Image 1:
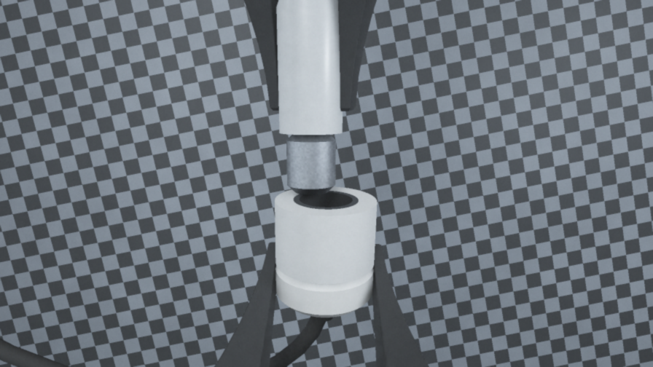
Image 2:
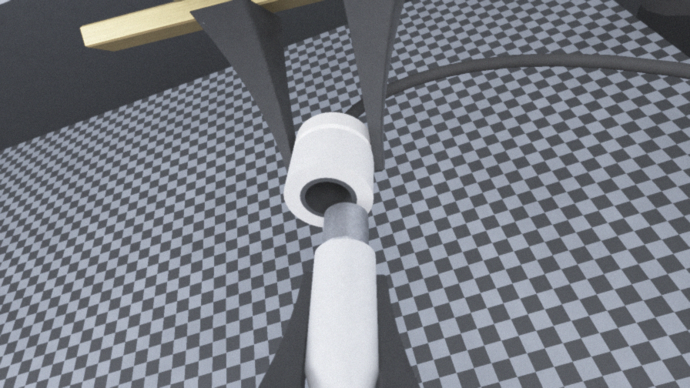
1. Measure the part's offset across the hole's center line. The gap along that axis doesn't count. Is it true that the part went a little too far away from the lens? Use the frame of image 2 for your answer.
Yes
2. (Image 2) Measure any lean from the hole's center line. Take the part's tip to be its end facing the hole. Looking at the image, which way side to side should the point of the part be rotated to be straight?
Right
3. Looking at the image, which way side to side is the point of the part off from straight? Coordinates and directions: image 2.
Left
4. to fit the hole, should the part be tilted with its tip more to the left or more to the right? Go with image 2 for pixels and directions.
right
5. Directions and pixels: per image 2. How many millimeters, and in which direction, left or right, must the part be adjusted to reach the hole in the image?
5.0 mm, left
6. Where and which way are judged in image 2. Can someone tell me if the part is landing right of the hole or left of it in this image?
It's landing right of it.
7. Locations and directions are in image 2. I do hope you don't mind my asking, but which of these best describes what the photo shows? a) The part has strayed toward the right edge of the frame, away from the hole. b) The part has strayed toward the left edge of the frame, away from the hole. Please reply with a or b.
a
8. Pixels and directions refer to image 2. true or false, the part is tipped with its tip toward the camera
true
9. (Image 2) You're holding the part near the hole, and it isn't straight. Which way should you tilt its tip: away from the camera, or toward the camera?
away
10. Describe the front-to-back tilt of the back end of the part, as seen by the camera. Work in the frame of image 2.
Leaning away from the camera
